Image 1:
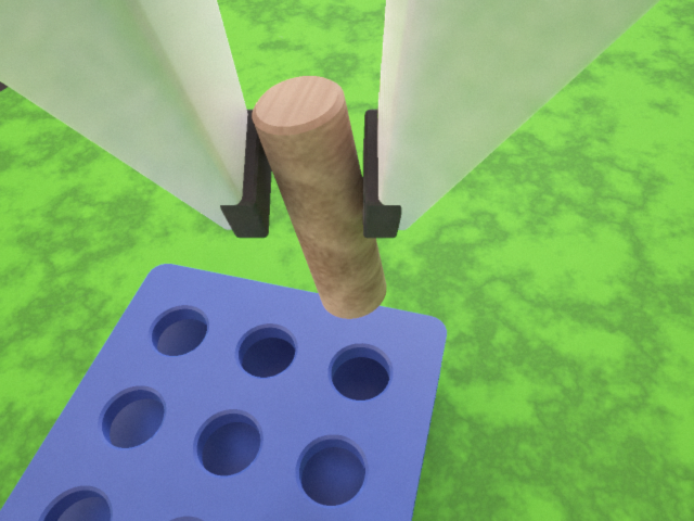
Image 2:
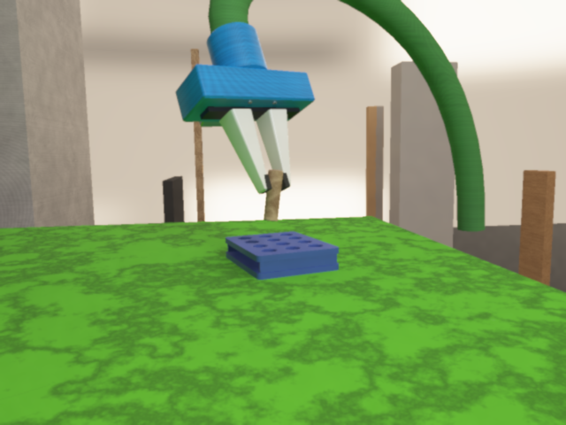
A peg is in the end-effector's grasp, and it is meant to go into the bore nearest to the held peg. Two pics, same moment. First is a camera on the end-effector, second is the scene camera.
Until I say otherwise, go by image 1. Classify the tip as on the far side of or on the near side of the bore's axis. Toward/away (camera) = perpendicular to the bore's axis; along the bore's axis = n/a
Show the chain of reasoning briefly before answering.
Image 1: tip at [354, 293], bore at [360, 371]
Image 2: tip at [270, 220], bore at [268, 250]
Let g be the gap along the axis, d the offset away from image 1's camera, and s the offset to the right in image 1
s ≈ -0.5 mm
In image 1 it looks 19.4 mm out along the axis: 0.47 g + 0.88 d = 19.4
In image 2 it looks 33.3 mm out along the axis: 0.98 g - 0.16 d - 0.13 s = 33.3
Solving: g = 34.5 mm, d = 3.6 mm
Answer: far side
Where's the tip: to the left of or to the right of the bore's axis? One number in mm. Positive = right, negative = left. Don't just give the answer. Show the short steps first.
Tip at [354, 293], bore at [360, 371]
Gap along the axis ≈ 34.5 mm
Pushed straight in, it lands at [358, 361]
Its miss has a component of 1.7 px left
Scale that way ≈ 3.36 px/mm
Offset = 1.7 / 3.36 = 0.5 mm
Answer: -0.5
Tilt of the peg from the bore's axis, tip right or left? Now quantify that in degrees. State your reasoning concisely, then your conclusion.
Tip at [354, 293]
50 mm back along its center line: [306, 134]
If it were straight, that would be at [344, 133]
The difference has a component of 38.3 px left
At about 5.4 px/mm, that's 38.3 / 5.4 = 7.1 mm
Its rear end leans asin(7.1 / 50) = 8° that way, so its tip points right
Answer: right, 8°
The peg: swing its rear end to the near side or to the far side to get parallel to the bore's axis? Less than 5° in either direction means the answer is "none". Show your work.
If it were straight, the peg would be seen about 36° from end-on
It's seen about 38° from end-on
Its rear end leans 38 - 36 = 2° to the far side, so its tip points to the near side
Answer: none
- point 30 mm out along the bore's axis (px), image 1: [357, 314]
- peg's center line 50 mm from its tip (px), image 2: [275, 176]
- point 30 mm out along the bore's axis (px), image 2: [268, 224]
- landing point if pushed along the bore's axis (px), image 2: [271, 250]
